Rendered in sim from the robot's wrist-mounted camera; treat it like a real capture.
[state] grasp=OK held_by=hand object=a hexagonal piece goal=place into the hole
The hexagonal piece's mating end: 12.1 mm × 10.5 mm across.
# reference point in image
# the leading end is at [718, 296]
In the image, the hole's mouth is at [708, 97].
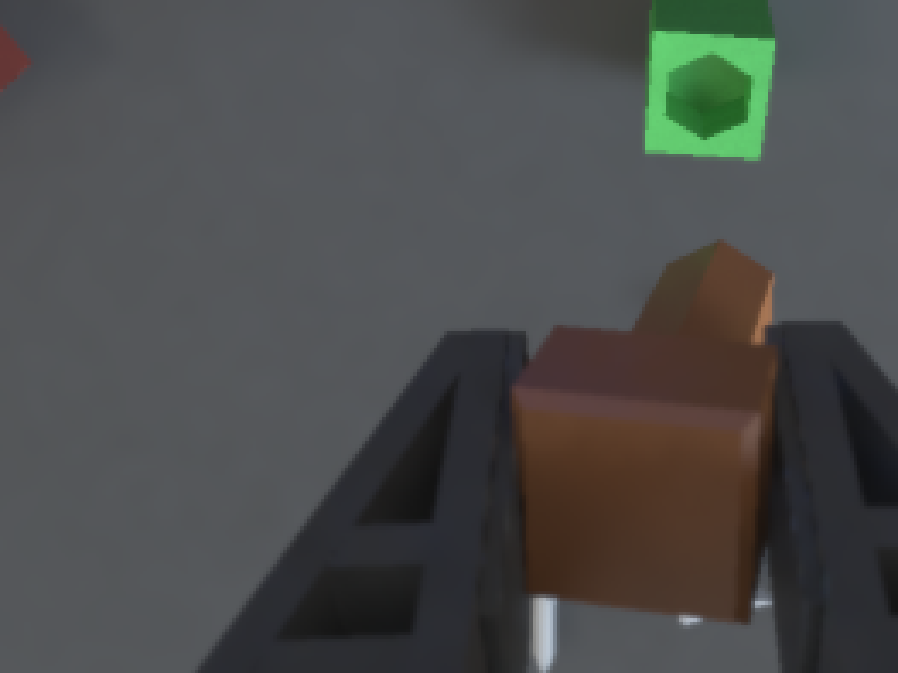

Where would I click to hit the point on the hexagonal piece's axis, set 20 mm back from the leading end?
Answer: [682, 387]

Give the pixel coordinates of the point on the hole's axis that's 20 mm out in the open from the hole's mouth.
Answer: [714, 172]

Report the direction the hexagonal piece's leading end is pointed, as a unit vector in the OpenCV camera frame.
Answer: [0.17, -0.34, 0.92]

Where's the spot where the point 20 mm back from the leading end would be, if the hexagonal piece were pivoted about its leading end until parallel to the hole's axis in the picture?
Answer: [728, 432]

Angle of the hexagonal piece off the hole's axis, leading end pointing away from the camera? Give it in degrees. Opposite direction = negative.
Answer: 13

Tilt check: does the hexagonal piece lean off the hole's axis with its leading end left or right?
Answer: right

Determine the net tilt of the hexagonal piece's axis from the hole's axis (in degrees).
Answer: 17

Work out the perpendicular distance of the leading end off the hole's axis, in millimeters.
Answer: 0.5
